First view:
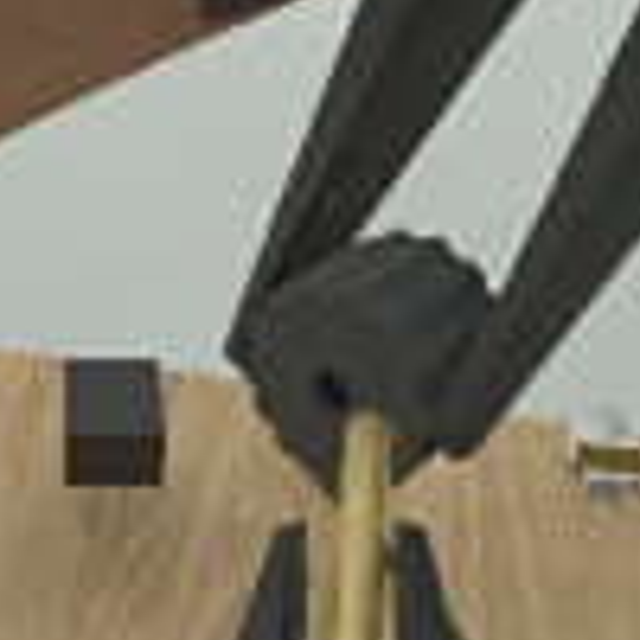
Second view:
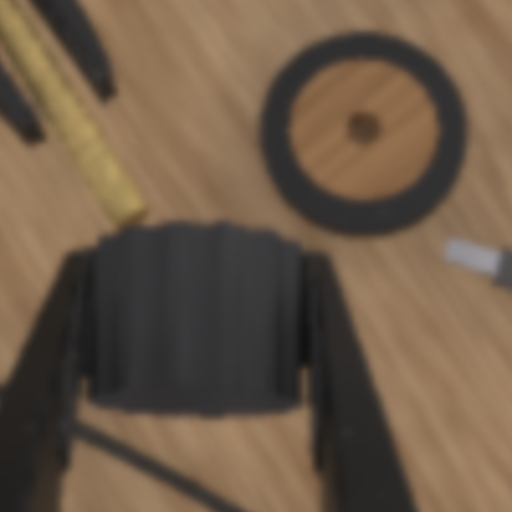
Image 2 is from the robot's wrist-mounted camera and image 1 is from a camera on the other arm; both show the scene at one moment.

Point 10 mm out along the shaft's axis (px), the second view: [167, 275]
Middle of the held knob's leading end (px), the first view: [331, 392]
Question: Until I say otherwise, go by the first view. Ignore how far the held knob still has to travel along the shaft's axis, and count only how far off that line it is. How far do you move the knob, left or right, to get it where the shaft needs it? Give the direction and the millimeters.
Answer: 6 mm right
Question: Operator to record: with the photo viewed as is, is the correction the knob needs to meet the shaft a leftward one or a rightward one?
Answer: Rightward
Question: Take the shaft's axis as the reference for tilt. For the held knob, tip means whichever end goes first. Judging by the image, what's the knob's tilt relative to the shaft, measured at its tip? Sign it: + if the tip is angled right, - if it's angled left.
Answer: -32°
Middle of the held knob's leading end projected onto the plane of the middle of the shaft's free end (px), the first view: [326, 430]
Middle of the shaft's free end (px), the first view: [370, 431]
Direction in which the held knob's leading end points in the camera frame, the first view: [-0.57, 0.51, -0.64]
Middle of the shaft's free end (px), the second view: [132, 220]
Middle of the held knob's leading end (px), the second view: [198, 251]
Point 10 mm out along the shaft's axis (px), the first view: [373, 389]
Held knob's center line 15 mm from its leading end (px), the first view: [393, 348]
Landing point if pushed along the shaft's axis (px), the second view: [166, 201]
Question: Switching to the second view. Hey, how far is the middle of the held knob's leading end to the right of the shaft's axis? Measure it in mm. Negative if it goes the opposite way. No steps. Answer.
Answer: 6
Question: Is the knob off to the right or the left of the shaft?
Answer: It's off to the right.
